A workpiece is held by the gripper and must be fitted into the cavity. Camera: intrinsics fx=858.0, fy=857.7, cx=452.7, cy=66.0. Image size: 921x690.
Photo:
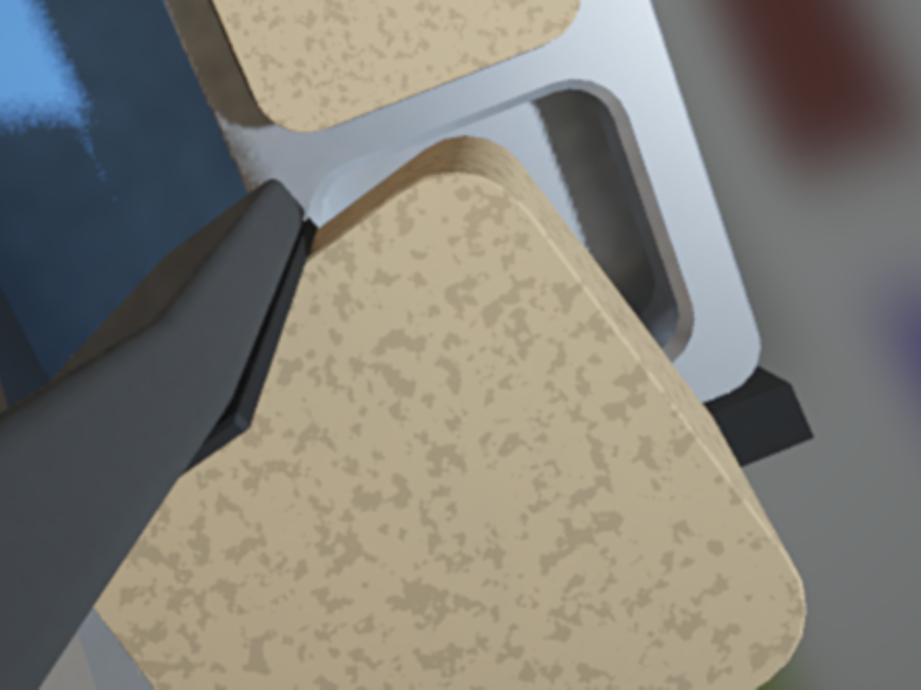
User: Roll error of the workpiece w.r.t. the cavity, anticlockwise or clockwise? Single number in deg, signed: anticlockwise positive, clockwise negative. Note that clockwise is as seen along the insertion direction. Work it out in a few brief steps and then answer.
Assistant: Across its leading end, its midline runs from [300, 241] to [569, 599]
Matched to the cavity, that would run from [355, 211] to [513, 626]
So it's rolled about 16° anticlockwise
Answer: 16
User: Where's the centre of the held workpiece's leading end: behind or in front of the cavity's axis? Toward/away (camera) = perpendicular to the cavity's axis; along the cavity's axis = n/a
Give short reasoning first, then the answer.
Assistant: Leading end at [434, 420], cavity at [508, 271]
Gap along the axis ≈ 43.6 mm
Pushed straight in, it lands at [414, 260]
Its miss has a component of 35.9 px toward the viewer
Scale that way ≈ 5.9 px/mm
Offset = 35.9 / 5.9 = 6.1 mm
Answer: in front
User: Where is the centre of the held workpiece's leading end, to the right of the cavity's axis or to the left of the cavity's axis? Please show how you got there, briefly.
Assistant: Leading end at [434, 420], cavity at [508, 271]
Gap along the axis ≈ 43.6 mm
Pushed straight in, it lands at [414, 260]
Its miss has a component of 87.9 px to the left
Scale that way ≈ 6.3 px/mm
Offset = 87.9 / 6.3 = 14.0 mm
Answer: left
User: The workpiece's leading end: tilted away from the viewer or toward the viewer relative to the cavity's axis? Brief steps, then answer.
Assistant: Leading end at [434, 420]
20 mm back along its center line: [417, 527]
If it were straight, that would be at [452, 555]
The difference has a component of 34.1 px toward the viewer
At about 10.35 px/mm, that's 34.1 / 10.35 = 3.3 mm
Its rear end leans asin(3.3 / 20) = 9° that way, so its leading end points away from the viewer
Answer: away
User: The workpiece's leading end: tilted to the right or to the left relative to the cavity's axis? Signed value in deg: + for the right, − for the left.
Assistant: 6
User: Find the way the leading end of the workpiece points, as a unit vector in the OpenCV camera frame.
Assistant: [0.05, -0.04, 1.00]
